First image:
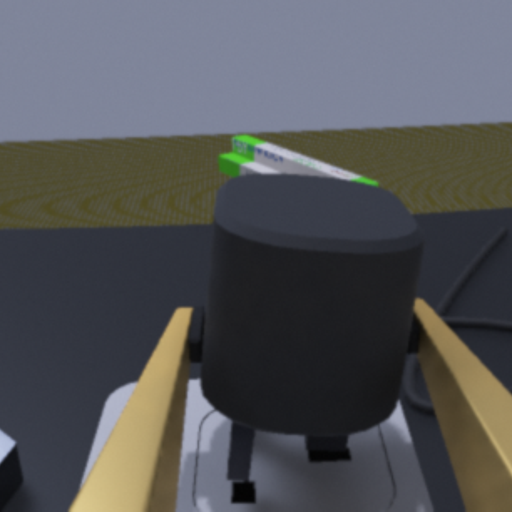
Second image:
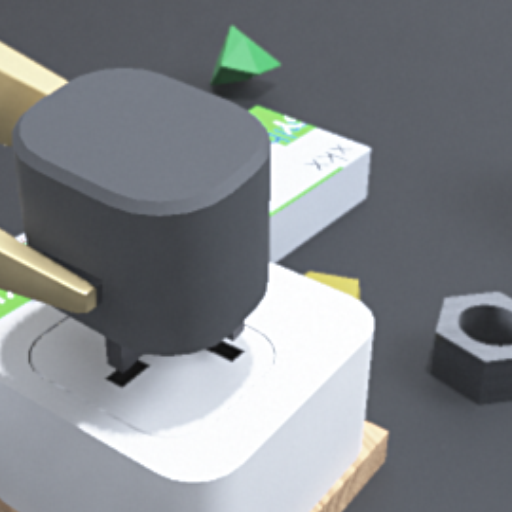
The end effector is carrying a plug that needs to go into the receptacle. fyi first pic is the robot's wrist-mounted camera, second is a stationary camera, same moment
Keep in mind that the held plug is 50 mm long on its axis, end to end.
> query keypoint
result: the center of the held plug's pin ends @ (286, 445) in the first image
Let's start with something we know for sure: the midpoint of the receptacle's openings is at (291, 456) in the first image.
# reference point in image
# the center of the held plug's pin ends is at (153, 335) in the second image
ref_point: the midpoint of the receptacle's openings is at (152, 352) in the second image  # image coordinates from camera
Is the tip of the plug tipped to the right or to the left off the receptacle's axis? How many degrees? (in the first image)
left, 7°
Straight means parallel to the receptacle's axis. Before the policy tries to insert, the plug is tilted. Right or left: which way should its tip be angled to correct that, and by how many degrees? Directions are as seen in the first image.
Right, 7 degrees
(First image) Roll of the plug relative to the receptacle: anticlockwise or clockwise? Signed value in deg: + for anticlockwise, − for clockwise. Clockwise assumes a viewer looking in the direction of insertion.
0
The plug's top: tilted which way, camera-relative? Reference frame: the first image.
Away from the camera.
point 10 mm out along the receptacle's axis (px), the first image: (291, 416)
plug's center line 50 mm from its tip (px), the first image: (316, 202)
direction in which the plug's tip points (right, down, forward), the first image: [-0.09, 0.99, 0.15]
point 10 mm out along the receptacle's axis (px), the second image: (151, 311)
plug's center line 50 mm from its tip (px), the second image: (139, 129)
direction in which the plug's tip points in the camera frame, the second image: [0.02, 0.83, 0.56]
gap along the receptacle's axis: 3.4 mm
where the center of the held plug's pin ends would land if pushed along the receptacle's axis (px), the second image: (153, 349)
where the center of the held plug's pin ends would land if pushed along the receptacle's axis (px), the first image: (287, 458)
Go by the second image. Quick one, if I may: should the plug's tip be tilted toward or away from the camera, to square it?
Toward
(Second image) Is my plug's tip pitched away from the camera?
Yes.
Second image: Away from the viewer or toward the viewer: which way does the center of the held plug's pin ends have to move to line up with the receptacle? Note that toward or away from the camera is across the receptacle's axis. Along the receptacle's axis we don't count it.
toward
